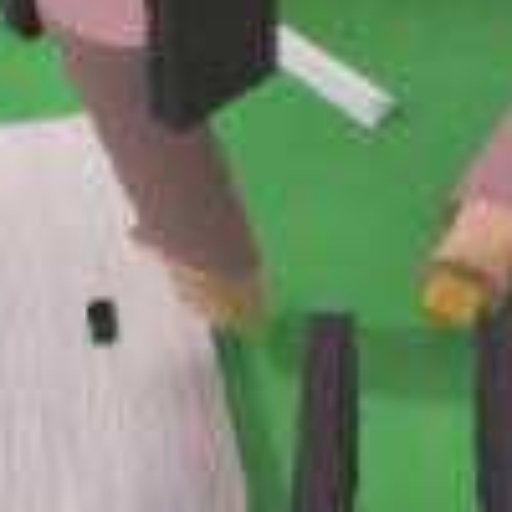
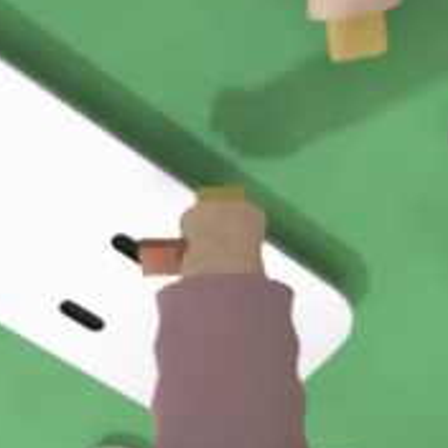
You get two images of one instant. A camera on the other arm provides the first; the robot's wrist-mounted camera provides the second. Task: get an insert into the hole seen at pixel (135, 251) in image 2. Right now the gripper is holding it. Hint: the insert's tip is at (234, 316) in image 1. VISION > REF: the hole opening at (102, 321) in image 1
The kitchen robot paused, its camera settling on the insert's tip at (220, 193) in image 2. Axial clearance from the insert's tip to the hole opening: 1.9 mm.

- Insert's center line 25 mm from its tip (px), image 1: (194, 227)
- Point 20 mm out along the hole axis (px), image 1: (84, 225)
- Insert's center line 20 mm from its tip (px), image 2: (223, 278)
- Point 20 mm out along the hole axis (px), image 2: (121, 311)
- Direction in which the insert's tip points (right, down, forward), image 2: [-0.03, -0.76, 0.65]
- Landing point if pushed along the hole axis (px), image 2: (221, 188)
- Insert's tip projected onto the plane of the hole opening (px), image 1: (234, 324)

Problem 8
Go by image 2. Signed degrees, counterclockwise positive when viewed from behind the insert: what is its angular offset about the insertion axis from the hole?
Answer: +38

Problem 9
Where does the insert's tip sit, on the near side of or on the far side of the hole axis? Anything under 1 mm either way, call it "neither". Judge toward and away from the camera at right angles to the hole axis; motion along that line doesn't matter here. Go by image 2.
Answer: Near side

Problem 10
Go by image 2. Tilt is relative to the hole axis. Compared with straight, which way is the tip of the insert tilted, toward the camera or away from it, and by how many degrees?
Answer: Toward the camera, 16°

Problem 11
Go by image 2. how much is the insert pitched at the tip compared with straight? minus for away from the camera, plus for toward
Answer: +16°

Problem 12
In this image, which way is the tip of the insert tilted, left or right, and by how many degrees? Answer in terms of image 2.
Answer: Left, 5 degrees
